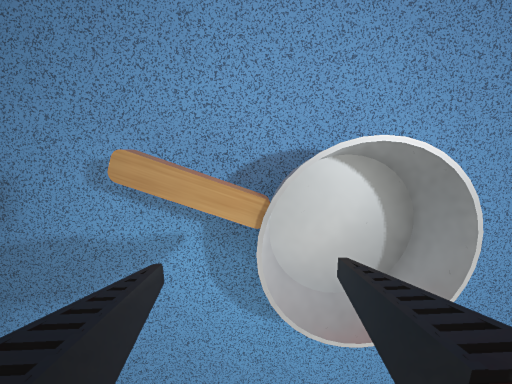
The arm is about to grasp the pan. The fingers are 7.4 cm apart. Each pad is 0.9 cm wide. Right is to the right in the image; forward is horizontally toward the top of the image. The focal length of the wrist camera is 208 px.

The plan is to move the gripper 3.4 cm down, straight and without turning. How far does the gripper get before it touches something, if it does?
All the way
